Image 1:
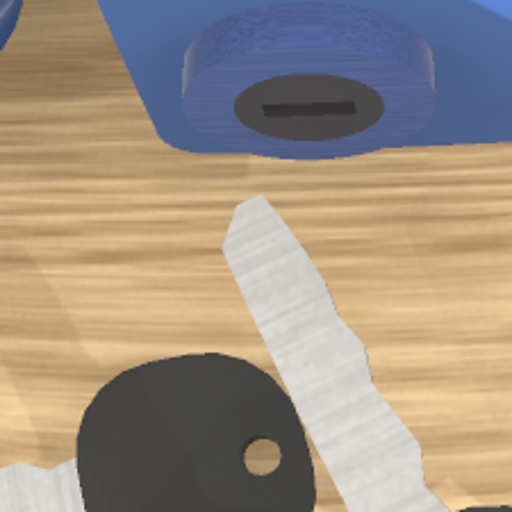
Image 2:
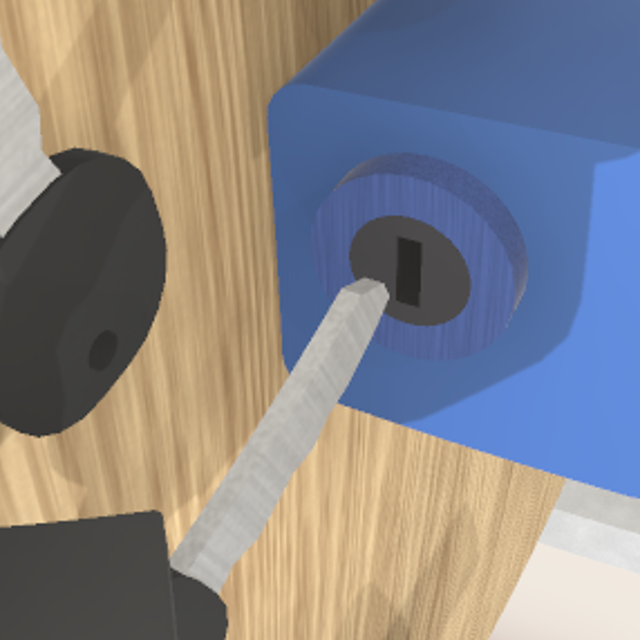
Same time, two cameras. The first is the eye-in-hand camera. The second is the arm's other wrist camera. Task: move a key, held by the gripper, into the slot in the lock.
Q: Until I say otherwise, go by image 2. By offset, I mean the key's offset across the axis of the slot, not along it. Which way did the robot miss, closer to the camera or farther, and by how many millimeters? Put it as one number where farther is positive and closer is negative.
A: -5.0 mm
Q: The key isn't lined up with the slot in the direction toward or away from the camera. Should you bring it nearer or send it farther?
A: Farther
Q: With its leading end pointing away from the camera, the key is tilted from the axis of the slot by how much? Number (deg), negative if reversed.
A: -23.0
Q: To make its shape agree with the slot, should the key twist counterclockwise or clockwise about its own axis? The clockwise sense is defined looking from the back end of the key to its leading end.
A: Clockwise
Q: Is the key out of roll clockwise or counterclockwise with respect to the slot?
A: Counterclockwise
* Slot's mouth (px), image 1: x=309, y=109
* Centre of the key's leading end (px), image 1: x=251, y=202
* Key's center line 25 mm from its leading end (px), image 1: x=378, y=462
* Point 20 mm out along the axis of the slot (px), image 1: x=314, y=321
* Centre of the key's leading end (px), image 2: x=377, y=286
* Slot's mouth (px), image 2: x=408, y=272
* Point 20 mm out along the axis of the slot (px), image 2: x=317, y=398
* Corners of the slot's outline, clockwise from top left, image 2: x=397, y=235, x=422, y=242, x=419, y=307, x=395, y=300
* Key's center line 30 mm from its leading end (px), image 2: x=204, y=566
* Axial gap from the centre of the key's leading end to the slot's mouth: 9.2 mm
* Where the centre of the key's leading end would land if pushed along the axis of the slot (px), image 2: x=415, y=233
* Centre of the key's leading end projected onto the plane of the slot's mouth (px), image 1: x=252, y=108
